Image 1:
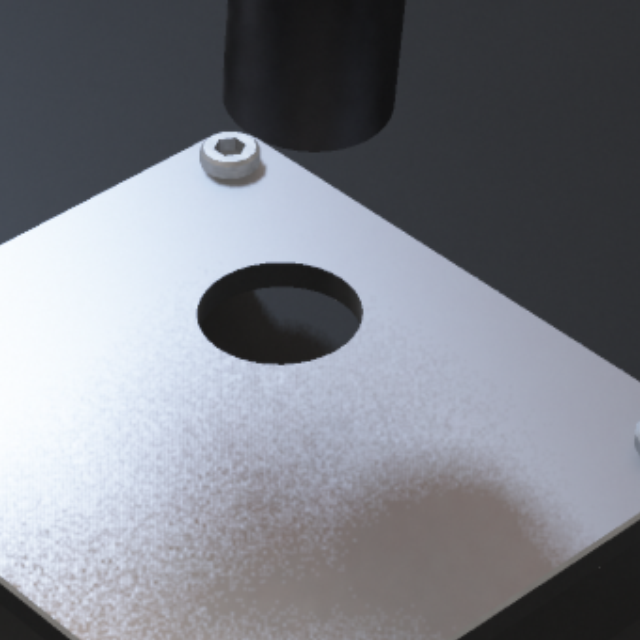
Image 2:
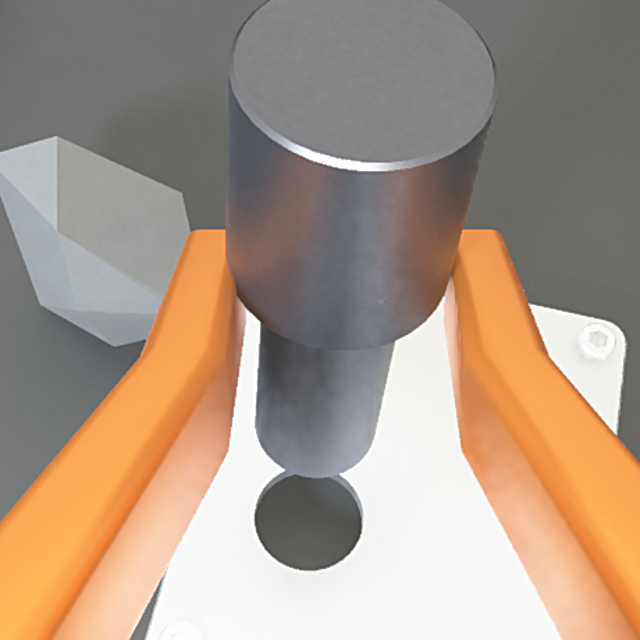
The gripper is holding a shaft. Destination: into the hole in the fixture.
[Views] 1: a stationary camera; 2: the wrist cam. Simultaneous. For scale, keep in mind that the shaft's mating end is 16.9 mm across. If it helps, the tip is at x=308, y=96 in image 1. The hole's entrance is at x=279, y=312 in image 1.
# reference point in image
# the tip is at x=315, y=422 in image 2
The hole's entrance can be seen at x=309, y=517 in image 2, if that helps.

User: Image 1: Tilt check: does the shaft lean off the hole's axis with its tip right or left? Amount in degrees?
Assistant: 4 deg left
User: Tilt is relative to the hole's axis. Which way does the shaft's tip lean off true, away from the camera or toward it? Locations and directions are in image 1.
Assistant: Away
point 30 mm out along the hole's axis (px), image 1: x=275, y=70
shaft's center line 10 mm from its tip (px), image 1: x=315, y=14
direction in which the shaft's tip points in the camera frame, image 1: [-0.07, 0.71, 0.70]
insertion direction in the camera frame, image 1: [0.00, 0.76, 0.65]
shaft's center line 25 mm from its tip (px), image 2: x=329, y=322
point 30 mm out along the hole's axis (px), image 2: x=318, y=442
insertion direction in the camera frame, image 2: [-0.07, 0.51, 0.85]
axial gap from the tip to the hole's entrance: 28 mm
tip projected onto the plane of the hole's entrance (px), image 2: x=307, y=494
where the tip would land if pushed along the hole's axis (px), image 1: x=310, y=323
